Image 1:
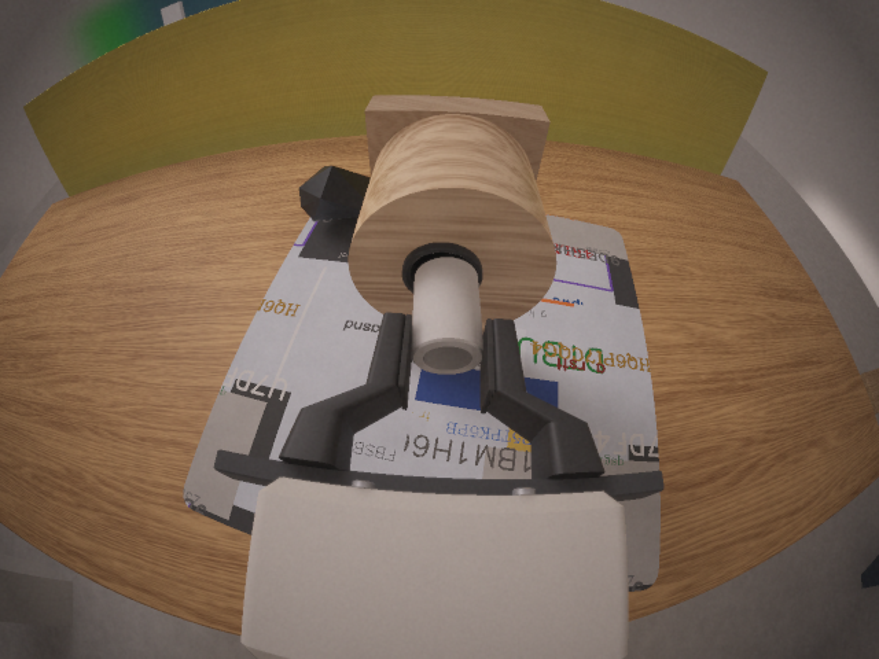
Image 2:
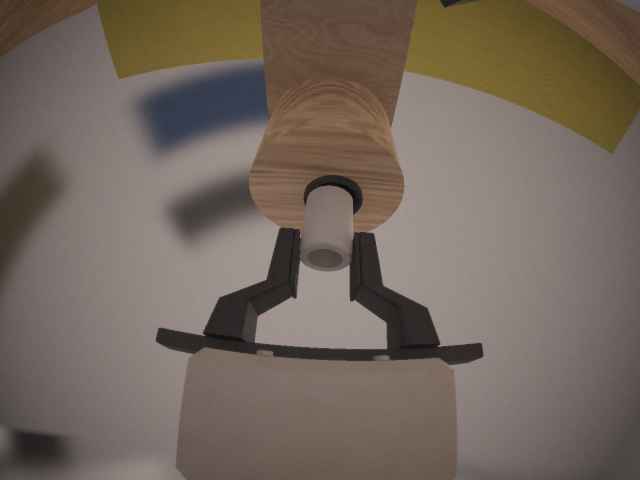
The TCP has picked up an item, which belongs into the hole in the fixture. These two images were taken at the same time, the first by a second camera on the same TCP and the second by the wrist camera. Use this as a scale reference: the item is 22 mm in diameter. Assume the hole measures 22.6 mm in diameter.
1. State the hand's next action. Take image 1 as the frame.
Swing the item's back end 2 degrees to the left, pivoting on its leading end. Move the item 1.4 mm to the left. Then guide it straight in.
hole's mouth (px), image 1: (442, 278)
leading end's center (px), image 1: (446, 279)
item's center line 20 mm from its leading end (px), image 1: (447, 327)
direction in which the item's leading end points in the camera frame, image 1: [0.00, -0.84, 0.55]
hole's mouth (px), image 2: (333, 201)
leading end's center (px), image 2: (330, 202)
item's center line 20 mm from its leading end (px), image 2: (327, 236)
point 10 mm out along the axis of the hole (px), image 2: (332, 217)
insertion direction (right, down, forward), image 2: [0.05, -0.82, 0.57]
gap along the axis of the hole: 0.6 mm
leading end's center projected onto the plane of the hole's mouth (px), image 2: (330, 201)
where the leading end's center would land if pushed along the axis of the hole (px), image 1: (446, 278)
